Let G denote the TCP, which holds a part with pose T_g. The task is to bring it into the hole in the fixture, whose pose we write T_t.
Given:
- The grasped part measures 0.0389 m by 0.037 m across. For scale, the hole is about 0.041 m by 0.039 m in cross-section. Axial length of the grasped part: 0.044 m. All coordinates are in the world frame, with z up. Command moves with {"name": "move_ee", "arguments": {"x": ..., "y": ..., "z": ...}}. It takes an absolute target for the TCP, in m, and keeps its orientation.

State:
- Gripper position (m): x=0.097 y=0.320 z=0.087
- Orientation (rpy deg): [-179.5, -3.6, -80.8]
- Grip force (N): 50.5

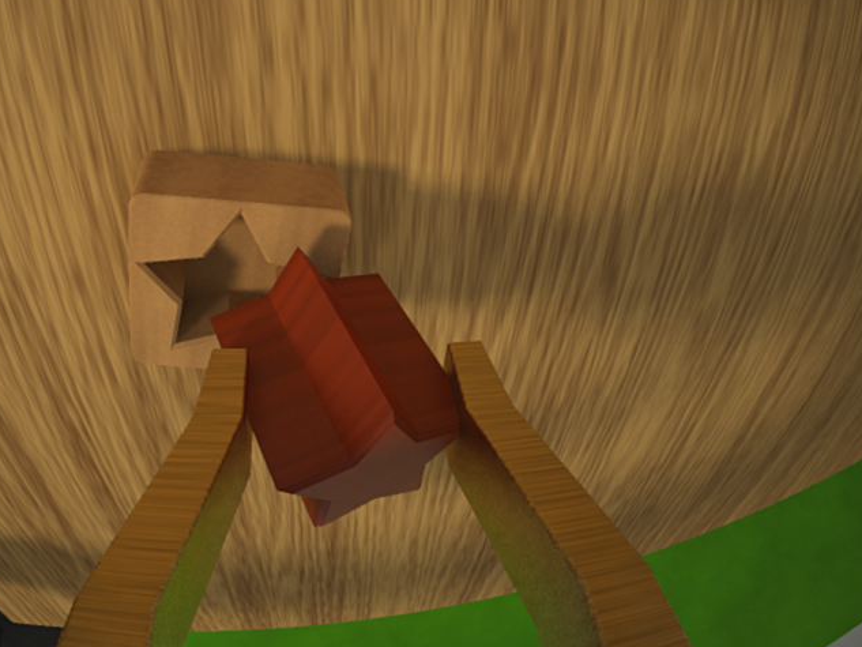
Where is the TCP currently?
x=0.097 y=0.320 z=0.087
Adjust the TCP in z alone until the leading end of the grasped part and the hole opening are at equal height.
{"name": "move_ee", "arguments": {"x": 0.097, "y": 0.320, "z": 0.082}}
